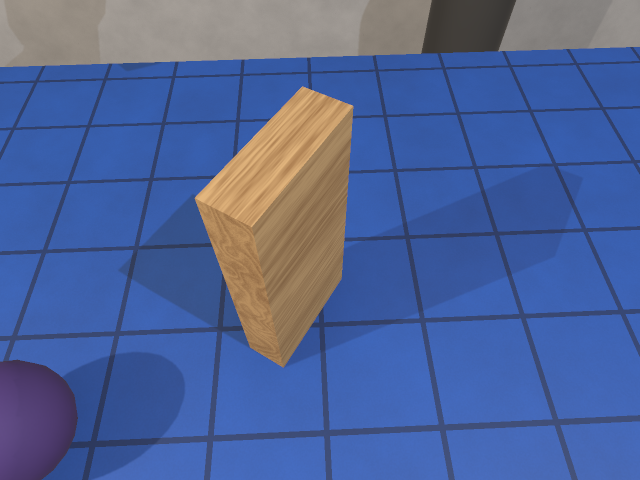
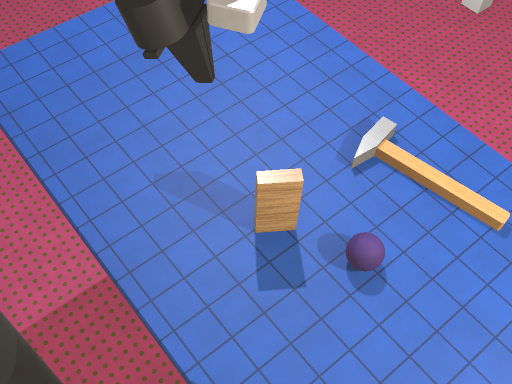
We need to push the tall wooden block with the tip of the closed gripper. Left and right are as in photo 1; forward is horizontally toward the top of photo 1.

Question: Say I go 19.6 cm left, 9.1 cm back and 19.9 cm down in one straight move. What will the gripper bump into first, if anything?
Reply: Nothing
